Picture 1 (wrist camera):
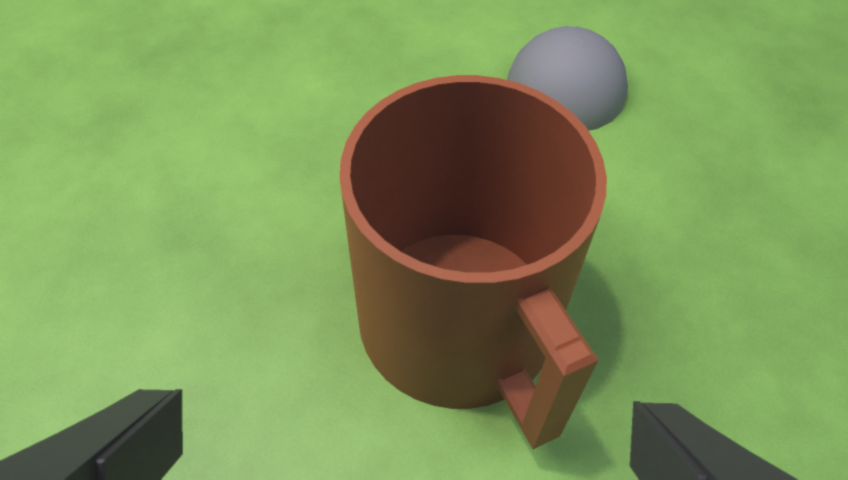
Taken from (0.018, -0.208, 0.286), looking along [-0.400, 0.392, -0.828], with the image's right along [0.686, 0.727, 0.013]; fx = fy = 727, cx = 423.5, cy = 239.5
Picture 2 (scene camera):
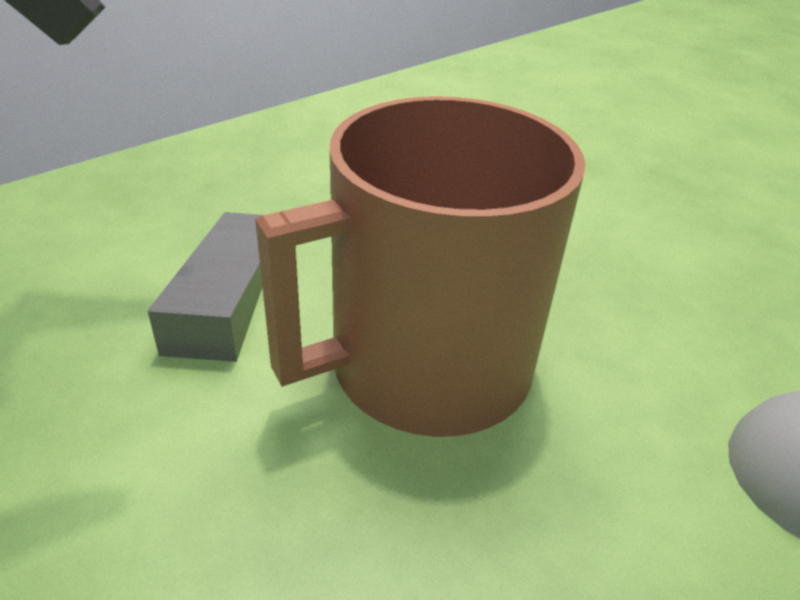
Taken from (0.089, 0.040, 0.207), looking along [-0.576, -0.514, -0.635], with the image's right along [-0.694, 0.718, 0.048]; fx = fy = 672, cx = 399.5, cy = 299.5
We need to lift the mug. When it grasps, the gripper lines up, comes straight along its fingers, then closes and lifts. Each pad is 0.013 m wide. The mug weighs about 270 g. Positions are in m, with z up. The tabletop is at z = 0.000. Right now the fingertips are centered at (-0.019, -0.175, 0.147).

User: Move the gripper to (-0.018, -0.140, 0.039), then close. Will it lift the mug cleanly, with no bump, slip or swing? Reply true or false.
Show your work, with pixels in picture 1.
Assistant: Open fingertips: (358, 467) and (618, 474)
Their height above the table: 0.039 m
Way in: clear.
Between the pads: nothing. They close 0.013 m to the side of it.
Answer: false

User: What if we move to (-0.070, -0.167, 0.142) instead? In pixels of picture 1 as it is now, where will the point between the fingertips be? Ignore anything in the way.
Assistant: (284, 256)
